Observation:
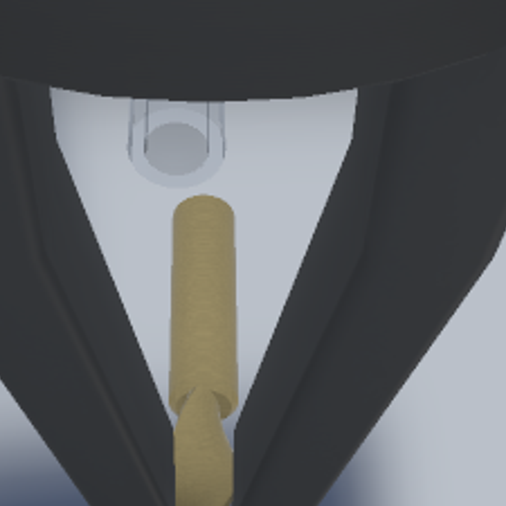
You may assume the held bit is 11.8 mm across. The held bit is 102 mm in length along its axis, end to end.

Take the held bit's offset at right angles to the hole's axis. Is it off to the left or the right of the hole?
right
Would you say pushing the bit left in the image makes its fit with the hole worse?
No
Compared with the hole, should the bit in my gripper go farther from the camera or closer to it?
It should go closer to the camera.
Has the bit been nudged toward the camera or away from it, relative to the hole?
Away from it
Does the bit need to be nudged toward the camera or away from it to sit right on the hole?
Toward it
